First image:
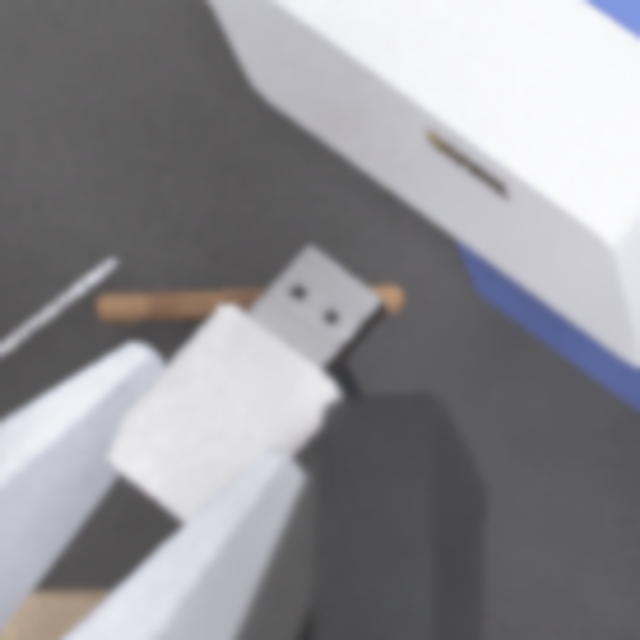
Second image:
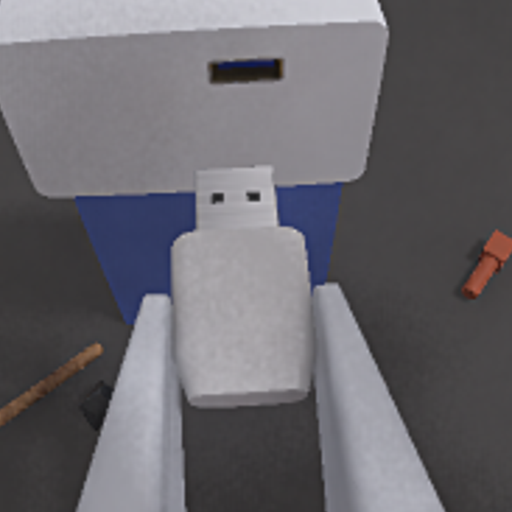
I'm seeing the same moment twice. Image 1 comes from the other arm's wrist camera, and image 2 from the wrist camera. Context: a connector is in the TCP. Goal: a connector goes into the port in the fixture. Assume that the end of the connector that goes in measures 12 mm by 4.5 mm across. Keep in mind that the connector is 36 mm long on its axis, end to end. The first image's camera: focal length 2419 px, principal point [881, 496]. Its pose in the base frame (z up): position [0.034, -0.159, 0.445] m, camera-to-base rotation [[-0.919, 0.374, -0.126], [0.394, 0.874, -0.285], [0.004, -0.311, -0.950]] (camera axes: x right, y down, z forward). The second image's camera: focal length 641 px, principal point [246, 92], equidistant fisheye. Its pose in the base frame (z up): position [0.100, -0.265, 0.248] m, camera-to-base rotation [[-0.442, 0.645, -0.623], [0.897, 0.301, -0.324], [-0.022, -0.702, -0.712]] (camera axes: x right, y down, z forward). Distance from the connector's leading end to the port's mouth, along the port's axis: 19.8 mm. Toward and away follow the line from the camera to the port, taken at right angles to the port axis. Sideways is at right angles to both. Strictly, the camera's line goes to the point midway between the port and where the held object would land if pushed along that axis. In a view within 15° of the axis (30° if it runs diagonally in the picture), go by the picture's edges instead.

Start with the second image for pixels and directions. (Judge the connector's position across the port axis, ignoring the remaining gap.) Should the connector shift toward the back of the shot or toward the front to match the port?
Toward the front

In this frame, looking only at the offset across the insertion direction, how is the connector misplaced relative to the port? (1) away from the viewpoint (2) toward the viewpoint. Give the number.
1

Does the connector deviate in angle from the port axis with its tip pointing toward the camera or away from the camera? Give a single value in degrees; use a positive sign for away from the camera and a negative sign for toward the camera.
0.0
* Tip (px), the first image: [349, 278]
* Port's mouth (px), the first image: [467, 164]
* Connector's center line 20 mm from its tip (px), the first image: [241, 398]
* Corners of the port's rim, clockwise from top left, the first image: [426, 128], [502, 183], [508, 199], [433, 145]
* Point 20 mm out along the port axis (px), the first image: [362, 282]
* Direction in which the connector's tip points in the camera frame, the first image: [0.60, -0.76, 0.25]
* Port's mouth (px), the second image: [246, 71]
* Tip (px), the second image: [234, 176]
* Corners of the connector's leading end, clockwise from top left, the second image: [194, 169], [272, 164], [272, 182], [197, 186]
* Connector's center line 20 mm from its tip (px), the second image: [241, 290]
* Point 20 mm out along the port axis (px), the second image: [254, 161]
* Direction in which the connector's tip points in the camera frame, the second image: [-0.06, -0.71, 0.70]
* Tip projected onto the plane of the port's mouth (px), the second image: [229, 86]
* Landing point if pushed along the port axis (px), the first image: [452, 162]

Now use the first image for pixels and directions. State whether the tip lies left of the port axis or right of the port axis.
Left
